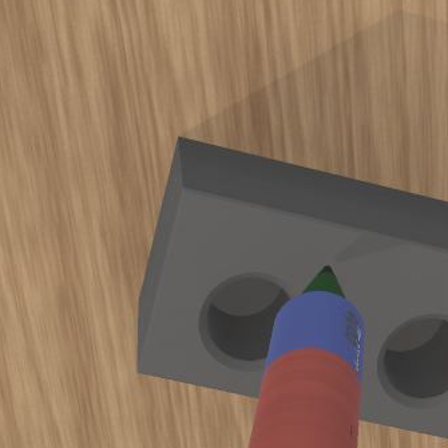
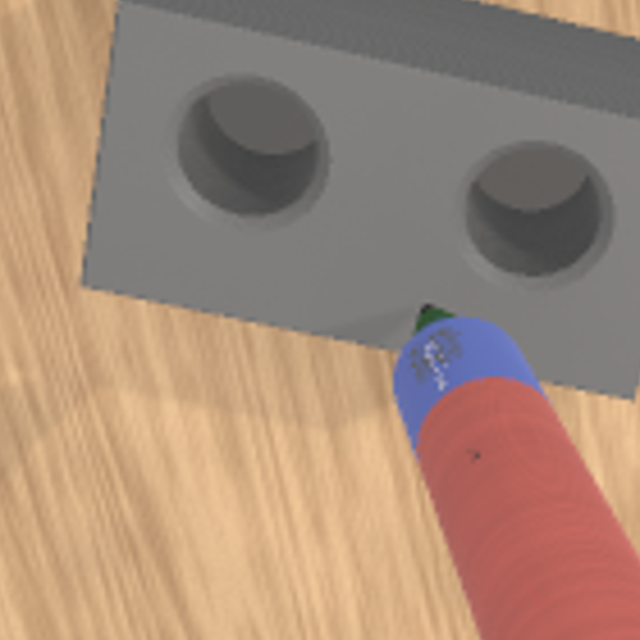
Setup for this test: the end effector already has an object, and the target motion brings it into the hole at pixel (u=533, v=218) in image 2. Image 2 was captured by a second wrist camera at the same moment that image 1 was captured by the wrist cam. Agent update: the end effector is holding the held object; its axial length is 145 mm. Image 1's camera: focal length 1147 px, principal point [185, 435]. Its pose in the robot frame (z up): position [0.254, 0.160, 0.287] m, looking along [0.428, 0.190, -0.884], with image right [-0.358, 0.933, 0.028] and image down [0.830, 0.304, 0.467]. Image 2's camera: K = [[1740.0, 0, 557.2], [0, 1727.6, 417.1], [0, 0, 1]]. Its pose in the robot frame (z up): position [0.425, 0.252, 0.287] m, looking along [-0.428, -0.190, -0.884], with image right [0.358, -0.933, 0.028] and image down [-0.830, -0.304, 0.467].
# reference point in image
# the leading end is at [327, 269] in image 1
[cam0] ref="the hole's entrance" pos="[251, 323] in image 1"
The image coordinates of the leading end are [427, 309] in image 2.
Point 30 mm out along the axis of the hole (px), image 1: [263, 379]
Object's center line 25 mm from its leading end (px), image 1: [320, 321]
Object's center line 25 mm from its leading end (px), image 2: [453, 367]
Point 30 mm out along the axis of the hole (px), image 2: [536, 300]
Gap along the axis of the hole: 2 mm
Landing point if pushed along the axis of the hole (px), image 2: [427, 303]
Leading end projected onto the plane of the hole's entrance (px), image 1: [325, 265]

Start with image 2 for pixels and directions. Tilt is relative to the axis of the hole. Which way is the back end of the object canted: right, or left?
It's canted right.

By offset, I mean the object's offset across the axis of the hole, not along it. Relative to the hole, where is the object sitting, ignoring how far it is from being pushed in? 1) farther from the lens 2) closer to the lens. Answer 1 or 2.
1

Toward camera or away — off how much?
14 mm away from the camera.

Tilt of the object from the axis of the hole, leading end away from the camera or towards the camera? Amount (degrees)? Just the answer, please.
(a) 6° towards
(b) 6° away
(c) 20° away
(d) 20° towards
b
